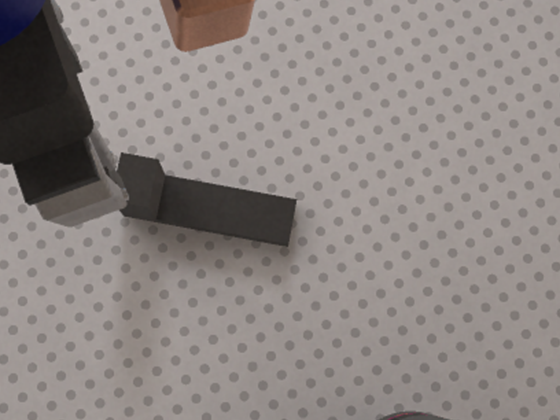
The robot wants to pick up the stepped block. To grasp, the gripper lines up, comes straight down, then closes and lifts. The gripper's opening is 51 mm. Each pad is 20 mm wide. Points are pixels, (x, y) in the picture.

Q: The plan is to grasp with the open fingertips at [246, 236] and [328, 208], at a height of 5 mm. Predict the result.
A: A finger hits the stepped block on the way in.
